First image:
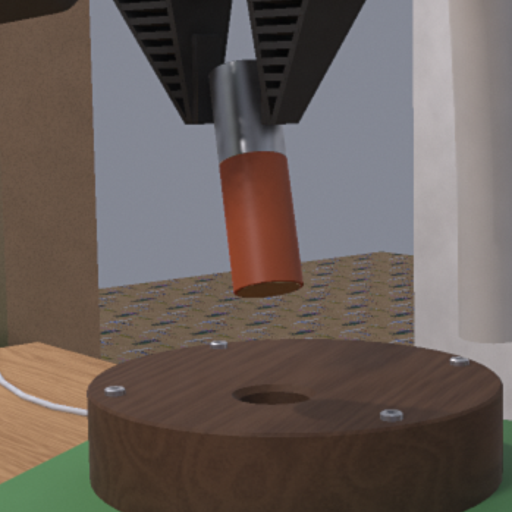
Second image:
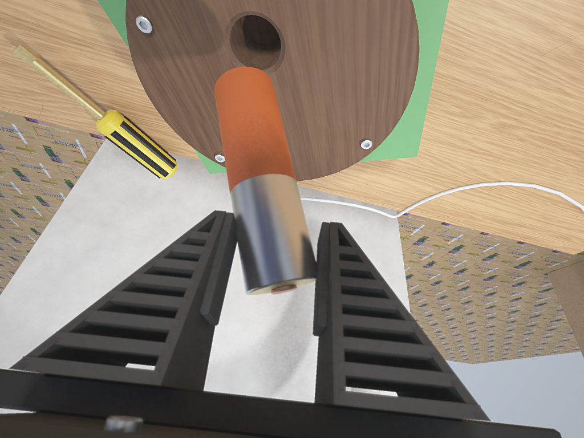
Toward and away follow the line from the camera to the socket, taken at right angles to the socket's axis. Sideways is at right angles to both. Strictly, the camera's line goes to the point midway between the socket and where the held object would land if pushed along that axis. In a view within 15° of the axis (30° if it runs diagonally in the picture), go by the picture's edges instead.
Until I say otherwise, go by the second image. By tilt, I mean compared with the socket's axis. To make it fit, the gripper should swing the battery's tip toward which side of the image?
Right

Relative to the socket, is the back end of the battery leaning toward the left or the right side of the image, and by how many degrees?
Toward the right side, 21.8 degrees

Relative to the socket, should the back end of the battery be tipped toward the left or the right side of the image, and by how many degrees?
Toward the left side, 21.8 degrees

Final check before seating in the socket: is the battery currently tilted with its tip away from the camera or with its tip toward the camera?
It is tilted with its tip 6.1° toward the camera.

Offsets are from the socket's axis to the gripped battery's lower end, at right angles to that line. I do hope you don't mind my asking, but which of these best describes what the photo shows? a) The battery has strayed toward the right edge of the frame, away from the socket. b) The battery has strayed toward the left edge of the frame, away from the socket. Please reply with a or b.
a

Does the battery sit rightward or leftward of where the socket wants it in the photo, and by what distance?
Rightward, 1 mm

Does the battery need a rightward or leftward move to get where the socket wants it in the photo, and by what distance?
Leftward, 1 mm
